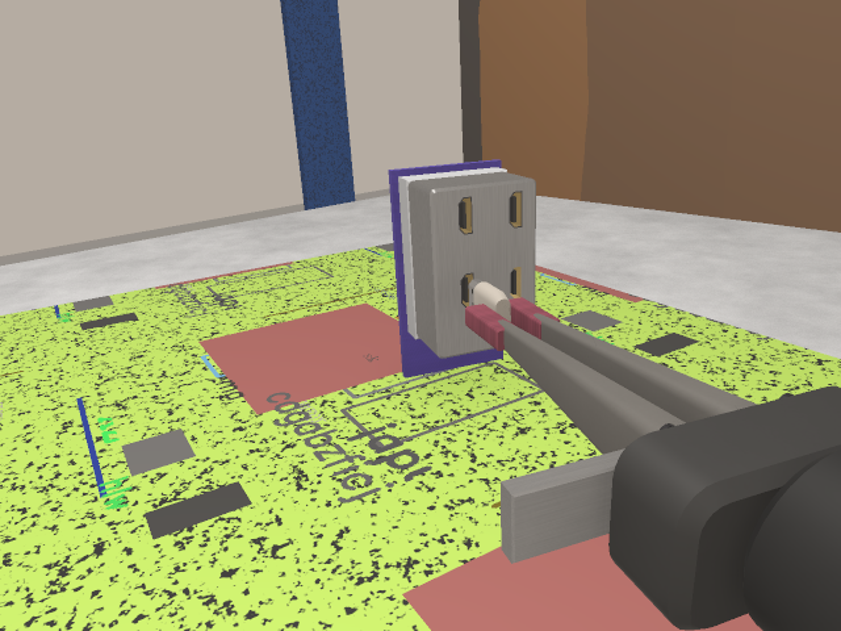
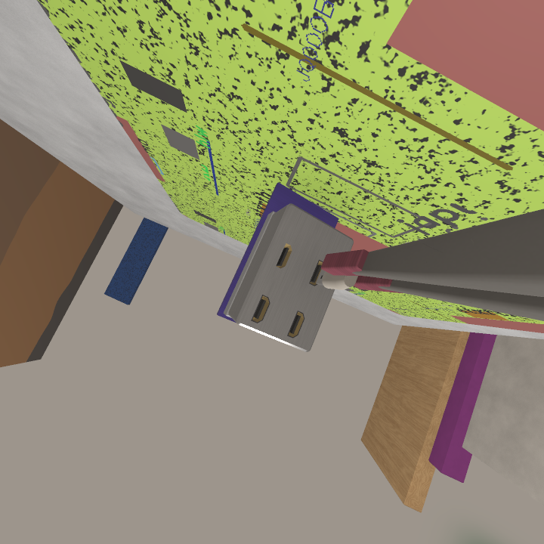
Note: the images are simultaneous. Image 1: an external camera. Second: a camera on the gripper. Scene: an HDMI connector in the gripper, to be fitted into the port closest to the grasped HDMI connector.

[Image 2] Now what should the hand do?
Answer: It's lined up and straight, so push it straight in.

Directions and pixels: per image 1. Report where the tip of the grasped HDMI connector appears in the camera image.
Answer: (473,294)

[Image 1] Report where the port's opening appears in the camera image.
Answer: (467,290)

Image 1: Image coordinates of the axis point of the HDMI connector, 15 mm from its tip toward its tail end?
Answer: (488,304)

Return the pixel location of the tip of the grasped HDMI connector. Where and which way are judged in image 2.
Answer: (323,273)

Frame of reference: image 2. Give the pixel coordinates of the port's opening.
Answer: (318,273)

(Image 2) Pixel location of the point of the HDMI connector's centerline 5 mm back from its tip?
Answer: (327,273)

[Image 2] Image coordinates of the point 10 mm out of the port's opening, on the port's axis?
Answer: (326,273)

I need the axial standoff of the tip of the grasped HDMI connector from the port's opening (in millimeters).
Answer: 6.3 mm

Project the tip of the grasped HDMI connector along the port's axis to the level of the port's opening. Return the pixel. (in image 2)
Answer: (318,273)

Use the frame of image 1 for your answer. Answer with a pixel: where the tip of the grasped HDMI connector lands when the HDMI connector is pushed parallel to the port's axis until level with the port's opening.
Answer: (467,290)
